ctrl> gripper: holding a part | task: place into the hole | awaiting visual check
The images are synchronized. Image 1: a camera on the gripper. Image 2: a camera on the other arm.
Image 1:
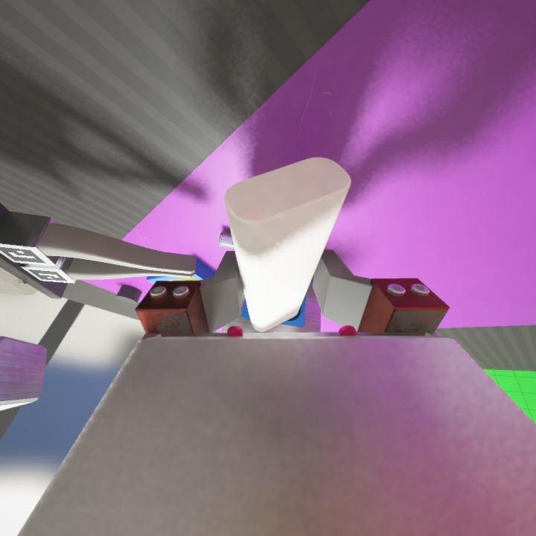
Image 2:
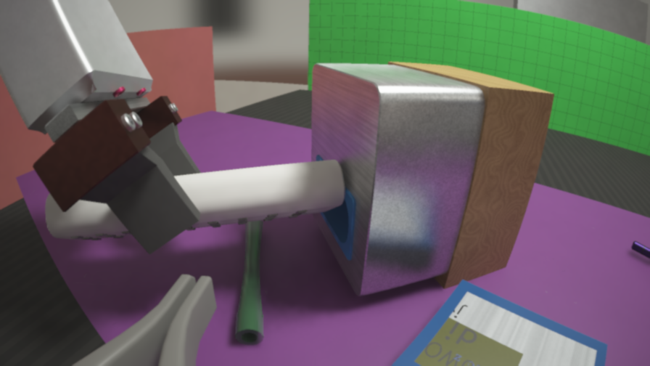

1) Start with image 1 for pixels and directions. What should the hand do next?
Roll the part 36 degrees clockwise, as seen from its tail end. Shift the part 7.6 mm further from the camera. Then push it straight in.
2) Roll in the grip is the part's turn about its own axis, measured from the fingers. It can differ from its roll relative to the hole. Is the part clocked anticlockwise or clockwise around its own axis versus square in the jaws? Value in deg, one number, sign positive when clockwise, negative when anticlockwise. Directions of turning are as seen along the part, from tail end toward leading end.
-26
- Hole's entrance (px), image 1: (274, 304)
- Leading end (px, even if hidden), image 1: (274, 313)
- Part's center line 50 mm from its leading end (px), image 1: (277, 287)
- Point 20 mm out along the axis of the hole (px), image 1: (275, 295)
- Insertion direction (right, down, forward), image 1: [0.03, 0.50, 0.87]
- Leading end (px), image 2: (330, 187)
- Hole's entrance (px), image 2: (330, 203)
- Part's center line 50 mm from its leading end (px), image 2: (218, 200)
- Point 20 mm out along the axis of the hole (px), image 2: (288, 208)
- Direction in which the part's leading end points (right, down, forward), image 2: [0.95, -0.11, 0.28]
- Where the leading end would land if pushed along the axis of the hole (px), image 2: (330, 187)
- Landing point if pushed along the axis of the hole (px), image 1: (274, 313)
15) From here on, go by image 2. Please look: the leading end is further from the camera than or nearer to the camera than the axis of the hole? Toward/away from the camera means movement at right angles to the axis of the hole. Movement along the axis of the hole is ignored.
Nearer
